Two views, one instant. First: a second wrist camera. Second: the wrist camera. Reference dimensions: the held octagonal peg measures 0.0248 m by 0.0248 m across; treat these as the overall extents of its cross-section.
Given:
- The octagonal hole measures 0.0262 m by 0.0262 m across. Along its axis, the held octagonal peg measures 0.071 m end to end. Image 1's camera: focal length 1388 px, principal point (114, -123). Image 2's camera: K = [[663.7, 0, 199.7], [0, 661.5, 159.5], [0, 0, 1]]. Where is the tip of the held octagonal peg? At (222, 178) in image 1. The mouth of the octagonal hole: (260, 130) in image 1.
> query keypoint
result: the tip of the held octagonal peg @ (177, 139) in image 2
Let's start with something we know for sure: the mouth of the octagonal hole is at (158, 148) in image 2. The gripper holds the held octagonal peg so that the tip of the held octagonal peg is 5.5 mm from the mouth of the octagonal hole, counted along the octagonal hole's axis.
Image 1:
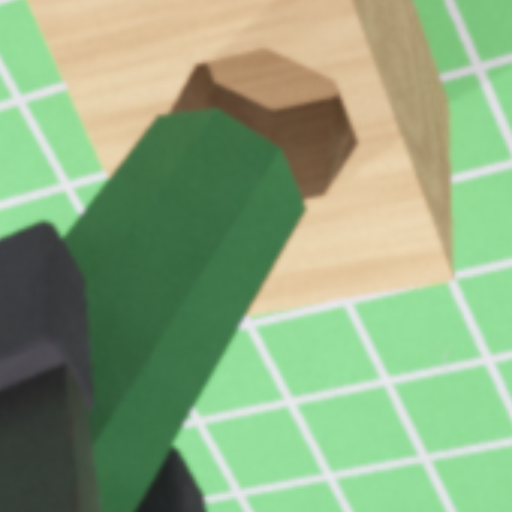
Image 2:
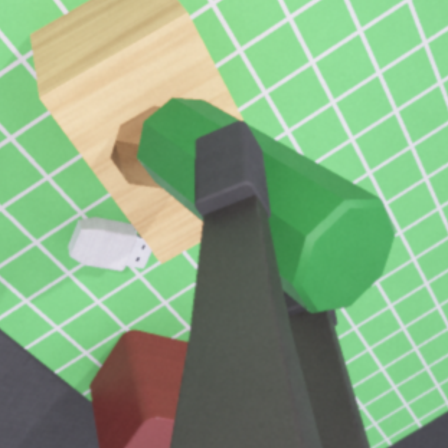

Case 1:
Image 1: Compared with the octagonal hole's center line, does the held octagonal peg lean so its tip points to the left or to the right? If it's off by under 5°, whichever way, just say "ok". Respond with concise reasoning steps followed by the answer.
Tip at (222, 178)
30 mm back along its center line: (128, 319)
If it were straight, that would be at (191, 321)
The difference has a component of 62.8 px to the left
At about 7.92 px/mm, that's 62.8 / 7.92 = 7.9 mm
Its rear end leans asin(7.9 / 30) = 15° that way, so its tip points to the right
Answer: Right
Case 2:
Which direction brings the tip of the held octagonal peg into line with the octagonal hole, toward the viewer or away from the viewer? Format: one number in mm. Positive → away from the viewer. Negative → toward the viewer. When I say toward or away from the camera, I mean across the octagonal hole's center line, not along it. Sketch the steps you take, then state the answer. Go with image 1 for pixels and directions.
Image 1: tip at (222, 178), octagonal hole at (260, 130)
Image 2: tip at (177, 139), octagonal hole at (158, 148)
Let g be the gap along the axis, d the offset away from image 1's camera, and s the offset to the right in image 1
s ≈ -4.0 mm
In image 1 it looks 7.8 mm out along the axis: 0.57 g + 0.82 d + 0.01 s = 7.8
In image 2 it looks -0.3 mm out along the axis: 0.53 g - 0.79 d - 0.31 s = -0.3
Solving: g = 5.6 mm, d = 5.7 mm
Answer: -5.7
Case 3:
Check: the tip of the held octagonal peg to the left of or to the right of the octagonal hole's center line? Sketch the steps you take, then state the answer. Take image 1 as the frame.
Tip at (222, 178), octagonal hole at (260, 130)
Gap along the axis ≈ 5.5 mm
Pushed straight in, it lands at (227, 156)
Its miss has a component of 27.5 px to the left
Scale that way ≈ 6.84 px/mm
Offset = 27.5 / 6.84 = 4.0 mm
Answer: Left
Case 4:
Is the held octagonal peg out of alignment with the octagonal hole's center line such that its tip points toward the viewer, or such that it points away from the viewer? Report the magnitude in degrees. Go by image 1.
Toward, 7°
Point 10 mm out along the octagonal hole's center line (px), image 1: (253, 171)
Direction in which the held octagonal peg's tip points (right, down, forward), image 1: [0.46, -0.44, 0.77]
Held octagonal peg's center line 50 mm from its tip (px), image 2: (286, 215)
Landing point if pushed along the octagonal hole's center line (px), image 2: (172, 130)
